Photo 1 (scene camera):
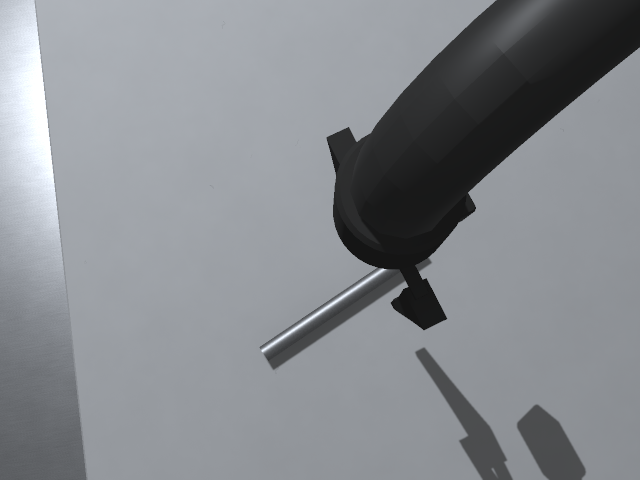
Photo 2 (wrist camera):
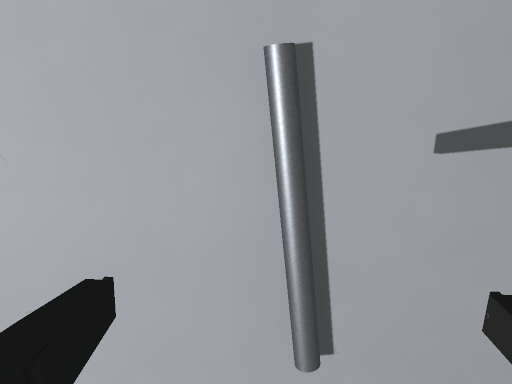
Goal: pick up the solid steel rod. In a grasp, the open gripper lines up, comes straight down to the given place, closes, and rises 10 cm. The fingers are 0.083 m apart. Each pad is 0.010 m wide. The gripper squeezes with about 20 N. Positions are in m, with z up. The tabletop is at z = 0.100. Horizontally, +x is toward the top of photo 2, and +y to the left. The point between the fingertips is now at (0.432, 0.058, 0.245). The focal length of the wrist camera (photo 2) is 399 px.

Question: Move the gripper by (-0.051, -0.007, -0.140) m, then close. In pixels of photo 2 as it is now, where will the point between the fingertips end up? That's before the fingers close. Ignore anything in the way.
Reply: (287, 255)

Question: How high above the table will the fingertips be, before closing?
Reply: 0.005 m

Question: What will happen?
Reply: It's held firmly, and lifts cleanly.
